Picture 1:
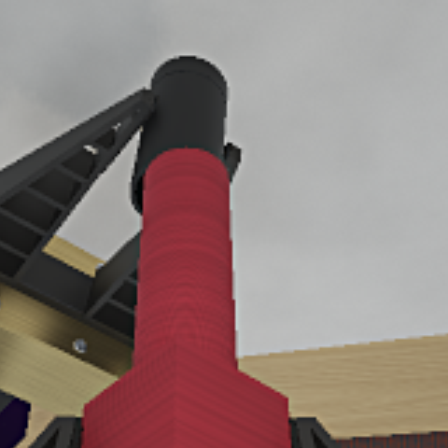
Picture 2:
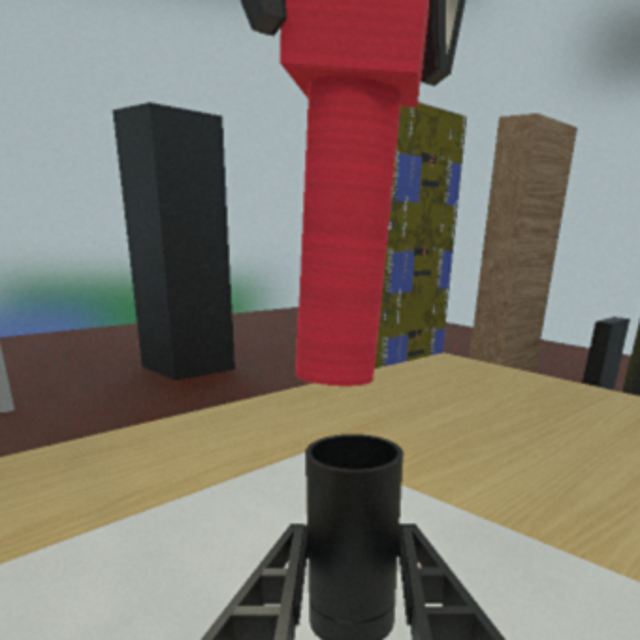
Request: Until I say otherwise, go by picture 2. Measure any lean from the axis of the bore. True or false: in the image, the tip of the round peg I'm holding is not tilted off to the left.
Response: False

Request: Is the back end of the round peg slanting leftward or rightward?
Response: It slants rightward.

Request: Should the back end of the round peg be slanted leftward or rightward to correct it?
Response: It should be slanted leftward.

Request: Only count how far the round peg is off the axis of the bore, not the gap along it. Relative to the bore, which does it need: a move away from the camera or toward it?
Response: toward

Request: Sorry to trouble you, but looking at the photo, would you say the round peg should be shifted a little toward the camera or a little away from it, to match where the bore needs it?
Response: toward

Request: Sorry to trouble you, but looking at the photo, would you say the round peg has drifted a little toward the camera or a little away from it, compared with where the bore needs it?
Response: away

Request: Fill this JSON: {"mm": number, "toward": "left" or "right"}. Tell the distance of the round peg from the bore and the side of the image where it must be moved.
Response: {"mm": 5.1, "toward": "right"}
